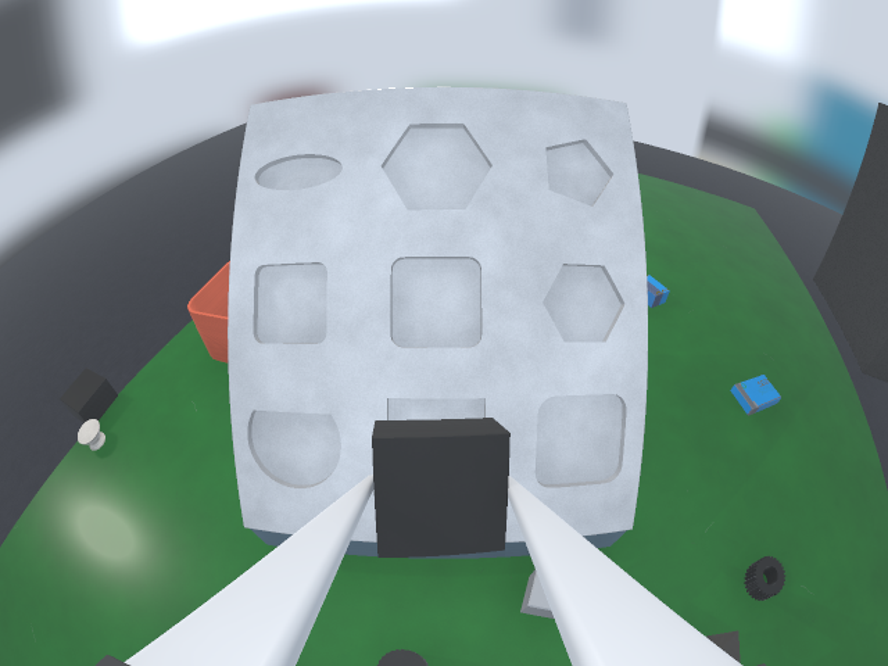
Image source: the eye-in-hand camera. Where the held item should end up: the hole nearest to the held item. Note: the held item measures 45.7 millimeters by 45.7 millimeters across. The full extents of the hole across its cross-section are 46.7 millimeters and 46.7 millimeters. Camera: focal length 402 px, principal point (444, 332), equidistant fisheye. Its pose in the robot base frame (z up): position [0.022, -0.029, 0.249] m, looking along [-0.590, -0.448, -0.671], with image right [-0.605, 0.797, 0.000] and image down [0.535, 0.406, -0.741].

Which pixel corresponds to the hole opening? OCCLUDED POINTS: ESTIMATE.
(436, 446)
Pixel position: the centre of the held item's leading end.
(434, 474)
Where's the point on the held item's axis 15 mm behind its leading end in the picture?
(439, 488)
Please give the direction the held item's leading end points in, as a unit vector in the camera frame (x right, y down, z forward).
[-0.13, 0.00, 0.99]
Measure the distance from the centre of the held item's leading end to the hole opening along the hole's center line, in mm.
34.9
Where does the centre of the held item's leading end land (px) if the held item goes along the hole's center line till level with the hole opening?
(436, 449)
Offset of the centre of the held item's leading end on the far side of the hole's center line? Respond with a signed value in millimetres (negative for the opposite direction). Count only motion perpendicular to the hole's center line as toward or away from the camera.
1.8
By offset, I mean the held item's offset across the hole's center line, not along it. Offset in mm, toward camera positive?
-1.8 mm
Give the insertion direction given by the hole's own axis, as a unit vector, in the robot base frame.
[-0.59, -0.45, -0.67]
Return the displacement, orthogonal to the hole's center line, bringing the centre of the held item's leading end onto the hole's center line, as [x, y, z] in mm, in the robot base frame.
[-0.9, -0.8, 1.3]
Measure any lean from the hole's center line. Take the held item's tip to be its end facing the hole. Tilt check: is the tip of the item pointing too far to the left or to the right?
left
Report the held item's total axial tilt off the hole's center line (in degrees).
7.2
